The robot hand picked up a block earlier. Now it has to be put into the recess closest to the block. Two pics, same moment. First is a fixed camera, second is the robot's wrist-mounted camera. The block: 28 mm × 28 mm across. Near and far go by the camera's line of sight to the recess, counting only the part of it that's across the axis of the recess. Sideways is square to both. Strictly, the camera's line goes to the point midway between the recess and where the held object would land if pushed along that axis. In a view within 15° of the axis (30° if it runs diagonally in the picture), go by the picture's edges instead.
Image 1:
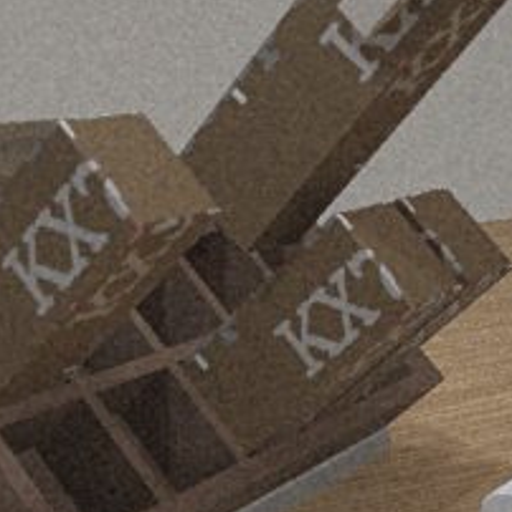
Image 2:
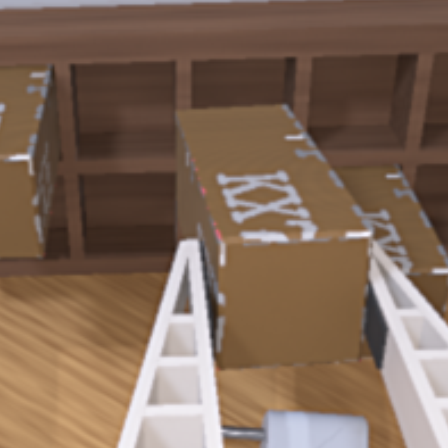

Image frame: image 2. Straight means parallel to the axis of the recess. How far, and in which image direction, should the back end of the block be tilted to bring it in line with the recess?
5° to the left
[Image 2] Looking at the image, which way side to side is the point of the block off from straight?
Left
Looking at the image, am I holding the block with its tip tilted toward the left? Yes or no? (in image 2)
Yes
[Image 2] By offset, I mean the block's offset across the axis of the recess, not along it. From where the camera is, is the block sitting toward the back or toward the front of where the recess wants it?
front
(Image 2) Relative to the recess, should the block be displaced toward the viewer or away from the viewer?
Away from the viewer
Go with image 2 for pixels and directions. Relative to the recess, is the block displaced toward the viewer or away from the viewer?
Toward the viewer
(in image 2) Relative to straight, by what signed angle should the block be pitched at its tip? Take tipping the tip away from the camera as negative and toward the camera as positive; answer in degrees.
+4°
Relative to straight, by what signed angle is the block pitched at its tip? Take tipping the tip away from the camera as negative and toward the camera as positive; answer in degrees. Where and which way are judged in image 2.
-4°
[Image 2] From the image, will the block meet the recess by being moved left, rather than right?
No
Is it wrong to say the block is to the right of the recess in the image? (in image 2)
Yes
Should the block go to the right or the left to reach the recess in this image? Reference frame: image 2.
The right
